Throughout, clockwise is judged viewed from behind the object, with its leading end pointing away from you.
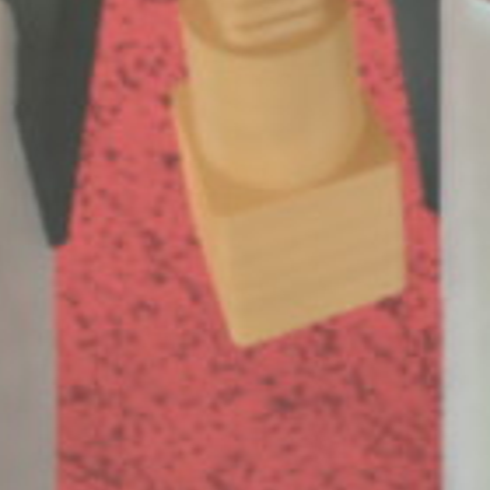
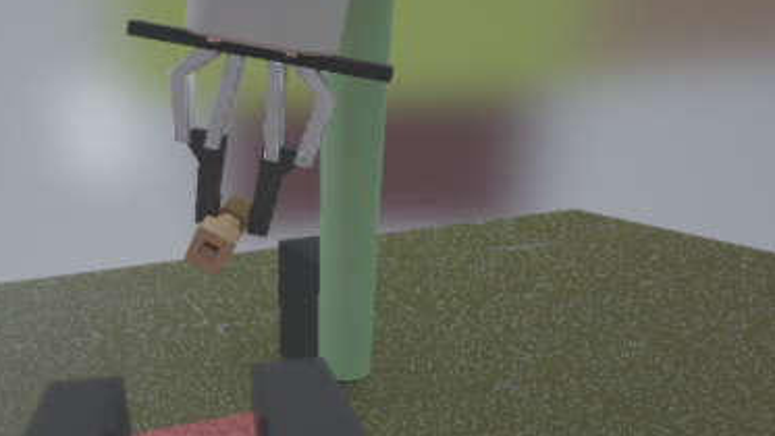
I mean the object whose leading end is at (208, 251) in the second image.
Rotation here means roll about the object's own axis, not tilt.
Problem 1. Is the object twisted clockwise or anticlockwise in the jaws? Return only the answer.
Anticlockwise
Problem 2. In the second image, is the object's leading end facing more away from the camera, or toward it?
Toward
